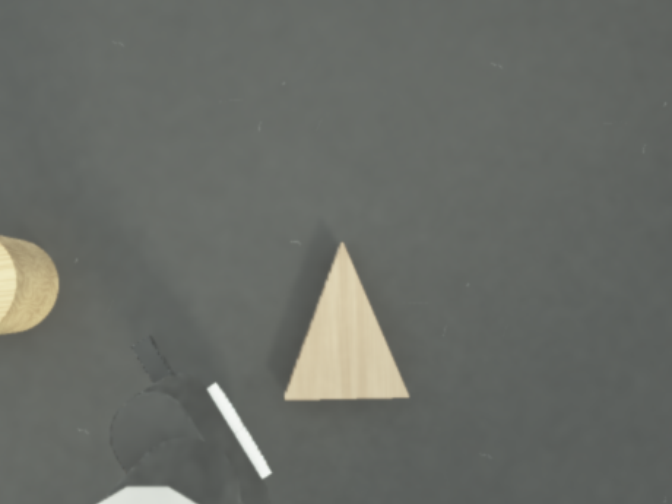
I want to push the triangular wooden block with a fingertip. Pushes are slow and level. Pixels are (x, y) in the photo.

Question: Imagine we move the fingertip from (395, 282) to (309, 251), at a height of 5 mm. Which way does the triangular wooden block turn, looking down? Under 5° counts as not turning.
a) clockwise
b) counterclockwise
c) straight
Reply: b
